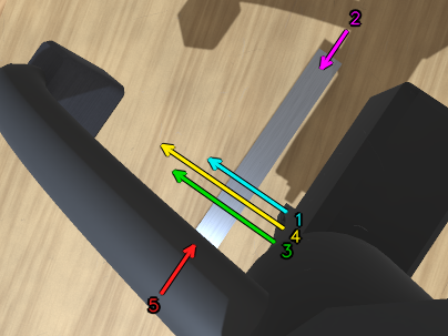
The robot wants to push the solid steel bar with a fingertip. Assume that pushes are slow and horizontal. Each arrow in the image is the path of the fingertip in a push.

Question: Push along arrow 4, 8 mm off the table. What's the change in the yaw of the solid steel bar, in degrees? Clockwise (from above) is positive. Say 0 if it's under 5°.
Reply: 45
